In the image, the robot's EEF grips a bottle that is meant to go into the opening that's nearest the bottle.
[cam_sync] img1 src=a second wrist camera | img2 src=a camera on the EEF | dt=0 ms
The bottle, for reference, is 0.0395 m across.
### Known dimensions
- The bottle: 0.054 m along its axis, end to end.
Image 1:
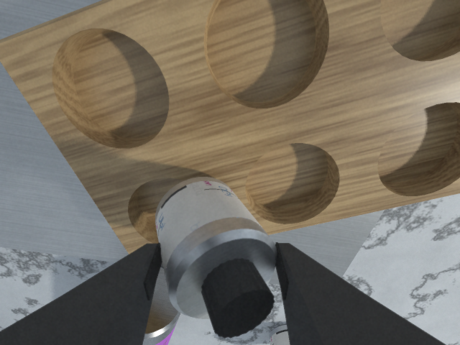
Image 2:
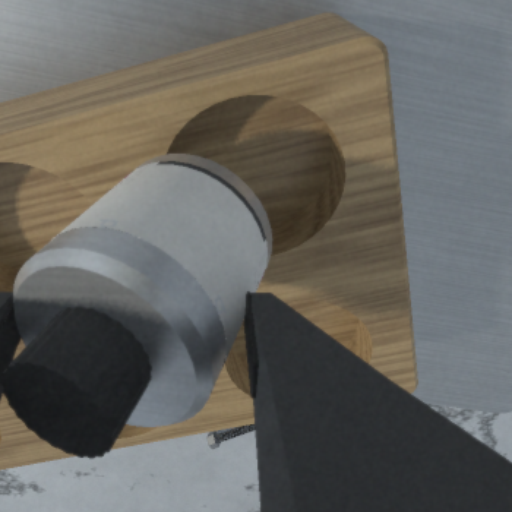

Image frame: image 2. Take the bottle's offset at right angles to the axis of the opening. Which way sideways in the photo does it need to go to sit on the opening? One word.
right
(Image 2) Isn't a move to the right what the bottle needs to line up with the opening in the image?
Yes
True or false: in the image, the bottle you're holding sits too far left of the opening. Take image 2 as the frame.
True
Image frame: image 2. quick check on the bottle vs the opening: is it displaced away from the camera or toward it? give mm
away from the camera, 6.6 mm
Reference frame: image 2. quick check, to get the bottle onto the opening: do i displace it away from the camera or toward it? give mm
toward the camera, 6.6 mm
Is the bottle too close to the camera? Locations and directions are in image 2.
No.
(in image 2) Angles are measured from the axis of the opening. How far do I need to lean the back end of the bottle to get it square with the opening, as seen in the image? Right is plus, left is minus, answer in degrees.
22°
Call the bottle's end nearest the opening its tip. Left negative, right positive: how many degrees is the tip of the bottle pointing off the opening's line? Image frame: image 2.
22°
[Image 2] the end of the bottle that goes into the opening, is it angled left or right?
right
